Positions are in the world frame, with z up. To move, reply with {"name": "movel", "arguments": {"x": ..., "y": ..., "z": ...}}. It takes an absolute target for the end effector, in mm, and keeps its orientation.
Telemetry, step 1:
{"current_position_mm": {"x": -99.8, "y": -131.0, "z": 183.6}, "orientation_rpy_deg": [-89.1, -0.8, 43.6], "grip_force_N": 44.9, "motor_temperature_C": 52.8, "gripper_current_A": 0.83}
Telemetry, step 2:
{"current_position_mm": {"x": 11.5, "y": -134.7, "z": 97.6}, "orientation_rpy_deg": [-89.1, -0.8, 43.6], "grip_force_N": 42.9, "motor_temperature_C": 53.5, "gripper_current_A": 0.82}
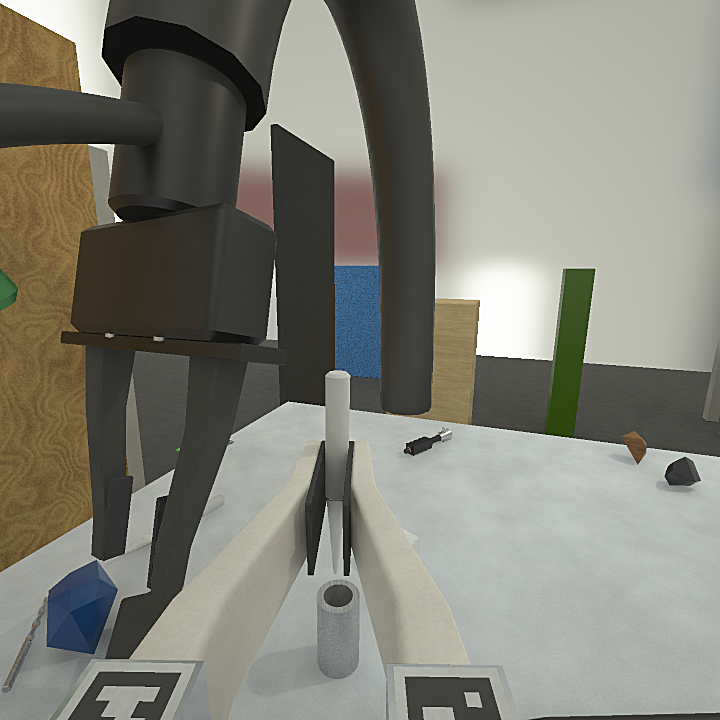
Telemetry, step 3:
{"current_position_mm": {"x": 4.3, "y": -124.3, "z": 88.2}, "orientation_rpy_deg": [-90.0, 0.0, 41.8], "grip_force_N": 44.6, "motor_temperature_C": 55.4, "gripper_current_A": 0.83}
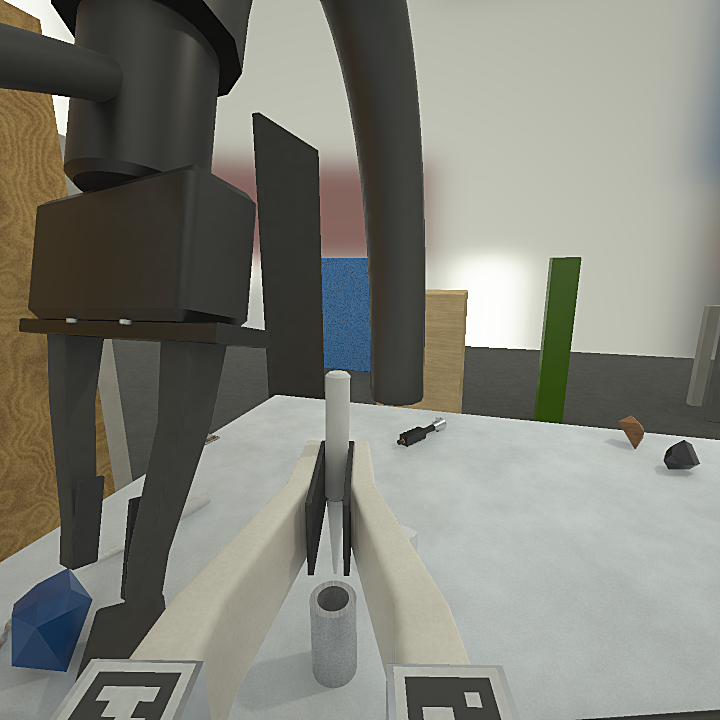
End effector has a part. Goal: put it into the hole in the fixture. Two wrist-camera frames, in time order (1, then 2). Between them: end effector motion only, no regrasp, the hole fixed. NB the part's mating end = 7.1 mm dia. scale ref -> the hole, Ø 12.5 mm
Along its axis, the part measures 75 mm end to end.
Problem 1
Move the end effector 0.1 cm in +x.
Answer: {"name": "movel", "arguments": {"x": 5.3, "y": -124.3, "z": 88.2}}
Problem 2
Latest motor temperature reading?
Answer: 55.4 C
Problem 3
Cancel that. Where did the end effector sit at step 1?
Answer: {"x": -99.8, "y": -131.0, "z": 183.6}
